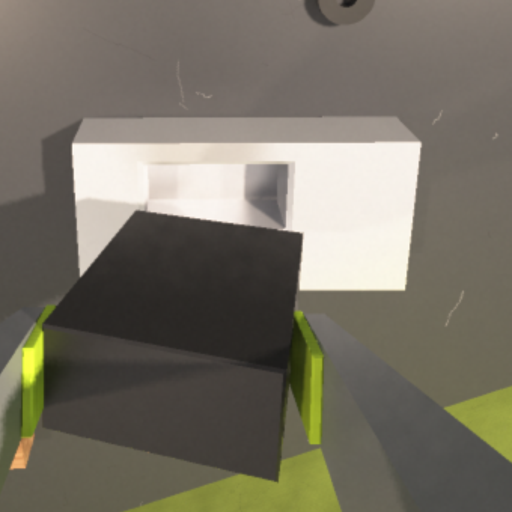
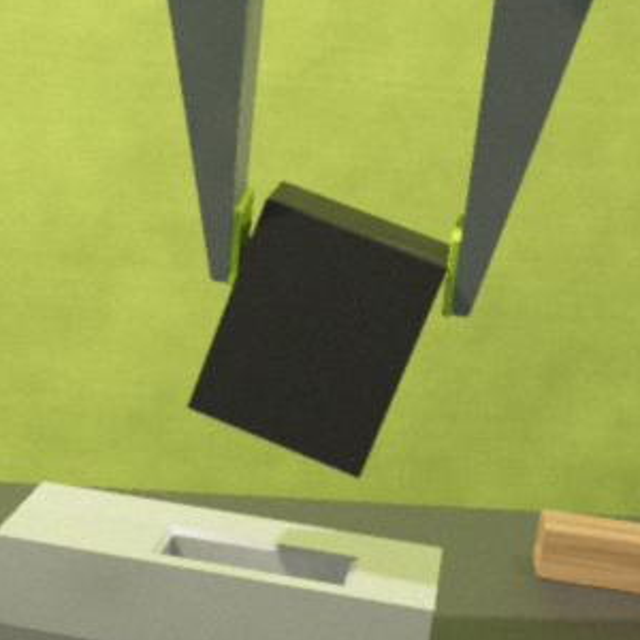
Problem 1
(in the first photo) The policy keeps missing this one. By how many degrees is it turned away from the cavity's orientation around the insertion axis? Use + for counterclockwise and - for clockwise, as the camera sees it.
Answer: -2°
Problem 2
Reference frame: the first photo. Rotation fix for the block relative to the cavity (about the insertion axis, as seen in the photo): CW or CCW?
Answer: CCW
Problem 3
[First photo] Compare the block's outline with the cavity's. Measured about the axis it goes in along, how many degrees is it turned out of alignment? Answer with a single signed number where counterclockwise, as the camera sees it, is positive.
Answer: -2 degrees
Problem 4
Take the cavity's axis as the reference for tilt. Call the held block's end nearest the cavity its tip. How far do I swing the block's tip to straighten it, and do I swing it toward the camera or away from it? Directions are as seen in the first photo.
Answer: 7°, toward the camera
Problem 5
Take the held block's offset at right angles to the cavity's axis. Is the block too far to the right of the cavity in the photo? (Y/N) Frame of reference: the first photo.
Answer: N
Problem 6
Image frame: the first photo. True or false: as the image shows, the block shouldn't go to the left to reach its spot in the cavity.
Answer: True
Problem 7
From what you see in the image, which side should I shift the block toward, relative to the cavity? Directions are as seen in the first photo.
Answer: The right
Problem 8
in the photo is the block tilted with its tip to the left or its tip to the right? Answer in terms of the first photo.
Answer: right
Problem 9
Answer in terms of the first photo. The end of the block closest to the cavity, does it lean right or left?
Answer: It leans right.
